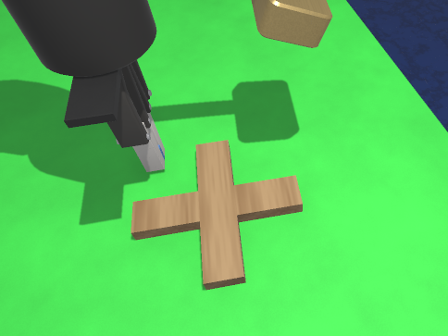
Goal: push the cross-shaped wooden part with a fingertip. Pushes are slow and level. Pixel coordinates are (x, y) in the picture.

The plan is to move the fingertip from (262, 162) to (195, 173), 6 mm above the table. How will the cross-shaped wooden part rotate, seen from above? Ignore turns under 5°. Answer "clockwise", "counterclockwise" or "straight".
counterclockwise
